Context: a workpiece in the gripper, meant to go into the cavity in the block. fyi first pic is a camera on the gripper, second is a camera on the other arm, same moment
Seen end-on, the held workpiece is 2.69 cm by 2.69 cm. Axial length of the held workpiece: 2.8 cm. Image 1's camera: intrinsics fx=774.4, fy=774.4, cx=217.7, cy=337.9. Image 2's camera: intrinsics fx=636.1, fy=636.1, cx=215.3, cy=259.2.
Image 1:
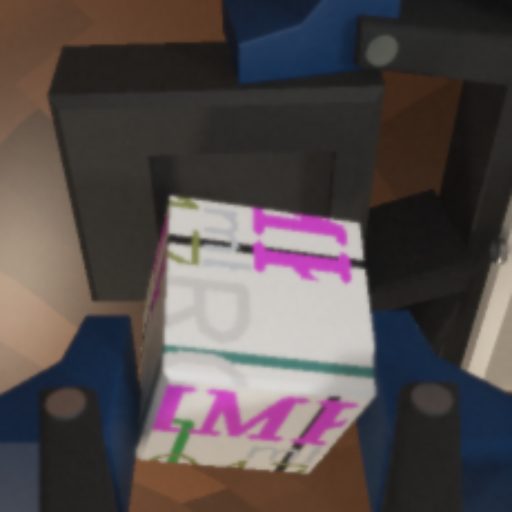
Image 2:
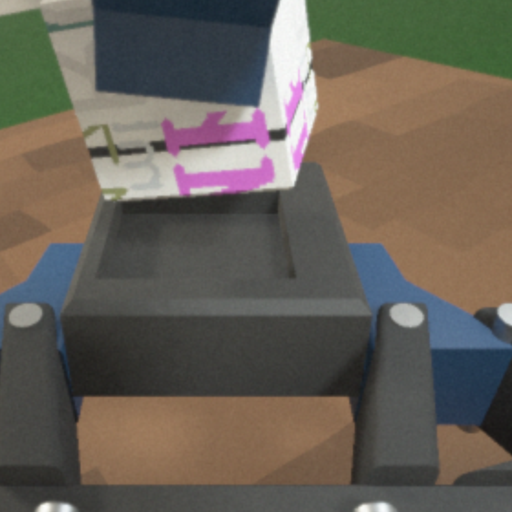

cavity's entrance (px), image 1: (243, 227)
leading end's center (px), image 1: (243, 262)
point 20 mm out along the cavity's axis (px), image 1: (244, 311)
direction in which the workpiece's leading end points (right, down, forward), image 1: [0.00, -0.86, 0.52]
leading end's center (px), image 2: (219, 155)
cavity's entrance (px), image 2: (197, 228)
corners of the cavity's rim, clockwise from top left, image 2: (120, 189), (279, 189), (296, 278), (94, 278)
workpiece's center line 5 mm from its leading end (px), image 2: (212, 124)
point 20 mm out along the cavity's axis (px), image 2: (195, 109)
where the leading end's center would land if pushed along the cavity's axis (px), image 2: (219, 229)
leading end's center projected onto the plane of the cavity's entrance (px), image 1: (242, 210)
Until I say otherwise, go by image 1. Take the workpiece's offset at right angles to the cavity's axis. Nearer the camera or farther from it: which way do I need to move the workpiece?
Farther from it.
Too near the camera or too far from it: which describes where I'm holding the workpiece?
Too near the camera.
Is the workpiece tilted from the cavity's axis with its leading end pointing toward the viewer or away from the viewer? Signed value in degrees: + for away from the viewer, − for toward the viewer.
-12
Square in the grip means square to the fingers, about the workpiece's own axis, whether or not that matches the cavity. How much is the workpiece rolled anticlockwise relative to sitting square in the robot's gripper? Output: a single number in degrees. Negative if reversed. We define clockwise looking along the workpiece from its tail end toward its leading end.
-14
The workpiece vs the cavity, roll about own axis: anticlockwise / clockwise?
clockwise
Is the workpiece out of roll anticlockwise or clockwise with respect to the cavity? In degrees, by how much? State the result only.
14° clockwise
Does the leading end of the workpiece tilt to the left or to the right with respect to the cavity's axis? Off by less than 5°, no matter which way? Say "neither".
neither
